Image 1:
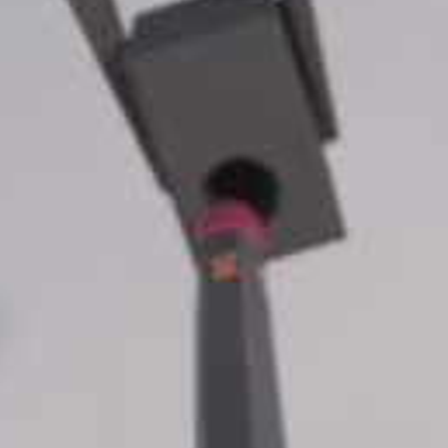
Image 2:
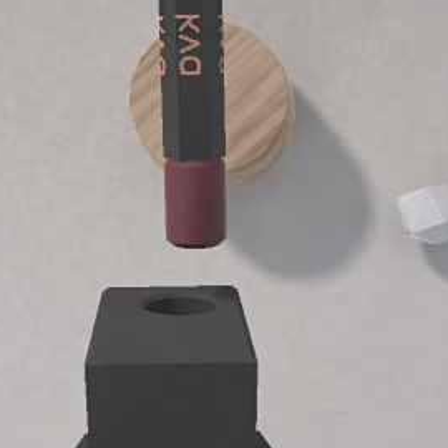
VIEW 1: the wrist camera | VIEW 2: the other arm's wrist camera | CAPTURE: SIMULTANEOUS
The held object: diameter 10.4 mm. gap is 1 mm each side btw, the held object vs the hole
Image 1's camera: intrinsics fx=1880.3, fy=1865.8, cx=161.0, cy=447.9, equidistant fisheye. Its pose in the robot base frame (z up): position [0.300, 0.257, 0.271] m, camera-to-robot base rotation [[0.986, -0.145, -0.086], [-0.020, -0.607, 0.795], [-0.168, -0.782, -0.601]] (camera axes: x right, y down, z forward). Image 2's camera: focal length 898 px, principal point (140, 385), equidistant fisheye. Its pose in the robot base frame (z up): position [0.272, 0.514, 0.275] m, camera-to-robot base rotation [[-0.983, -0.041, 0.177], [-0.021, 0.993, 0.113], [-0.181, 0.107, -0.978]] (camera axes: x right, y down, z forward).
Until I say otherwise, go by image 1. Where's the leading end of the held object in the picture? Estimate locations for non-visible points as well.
(227, 231)
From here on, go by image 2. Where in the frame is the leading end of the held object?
(196, 243)
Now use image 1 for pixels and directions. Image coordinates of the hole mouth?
(240, 196)
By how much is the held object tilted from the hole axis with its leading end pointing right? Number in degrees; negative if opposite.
0
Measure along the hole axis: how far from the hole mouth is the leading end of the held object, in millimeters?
10 mm
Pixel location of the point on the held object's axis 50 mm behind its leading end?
(233, 333)
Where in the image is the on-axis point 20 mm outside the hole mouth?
(242, 229)
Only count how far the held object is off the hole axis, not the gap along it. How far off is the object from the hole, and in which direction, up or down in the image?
3 mm down
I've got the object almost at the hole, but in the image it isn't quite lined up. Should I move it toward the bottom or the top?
top
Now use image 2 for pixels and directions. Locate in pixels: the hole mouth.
(180, 303)
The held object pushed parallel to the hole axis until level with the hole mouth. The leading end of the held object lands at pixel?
(196, 299)
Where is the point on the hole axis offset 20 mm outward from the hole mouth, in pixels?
(178, 188)
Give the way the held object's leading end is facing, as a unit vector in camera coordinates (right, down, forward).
[0.03, 0.93, 0.37]
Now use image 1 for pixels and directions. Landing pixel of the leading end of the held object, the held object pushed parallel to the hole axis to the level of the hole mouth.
(227, 215)
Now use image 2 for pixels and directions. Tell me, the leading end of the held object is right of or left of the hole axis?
right
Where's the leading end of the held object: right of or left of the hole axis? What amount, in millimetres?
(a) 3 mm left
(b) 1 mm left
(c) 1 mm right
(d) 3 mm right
d
